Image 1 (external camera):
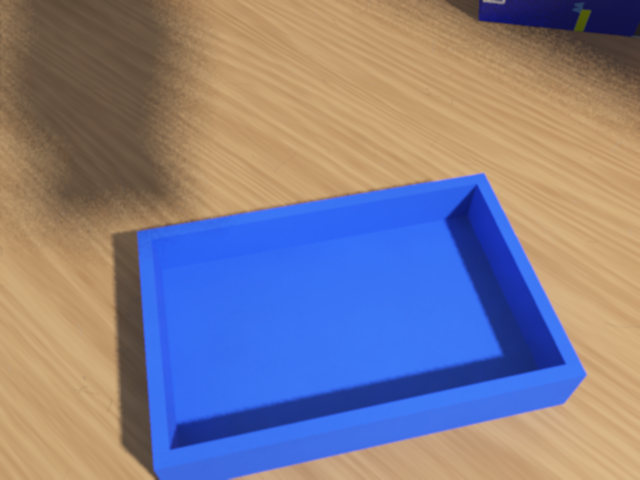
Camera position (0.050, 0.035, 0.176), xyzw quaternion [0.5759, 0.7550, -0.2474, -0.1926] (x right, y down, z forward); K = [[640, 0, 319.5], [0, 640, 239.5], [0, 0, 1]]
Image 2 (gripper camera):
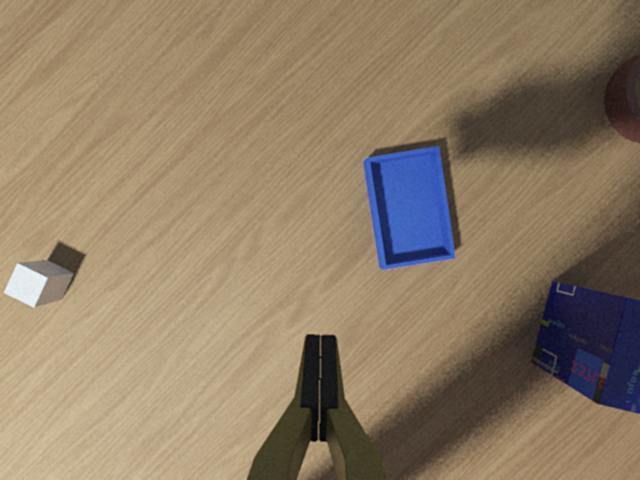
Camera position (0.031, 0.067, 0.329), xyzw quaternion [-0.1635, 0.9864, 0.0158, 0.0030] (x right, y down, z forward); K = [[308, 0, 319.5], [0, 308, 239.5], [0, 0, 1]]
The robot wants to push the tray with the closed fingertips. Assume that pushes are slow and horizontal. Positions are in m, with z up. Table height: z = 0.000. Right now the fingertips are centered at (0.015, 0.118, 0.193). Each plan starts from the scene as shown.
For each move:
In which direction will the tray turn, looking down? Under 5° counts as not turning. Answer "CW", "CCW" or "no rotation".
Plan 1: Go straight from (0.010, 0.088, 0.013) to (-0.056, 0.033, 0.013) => CCW
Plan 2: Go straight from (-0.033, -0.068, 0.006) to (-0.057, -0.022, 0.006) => CW
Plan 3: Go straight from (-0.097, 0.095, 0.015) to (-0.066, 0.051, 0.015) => no rotation
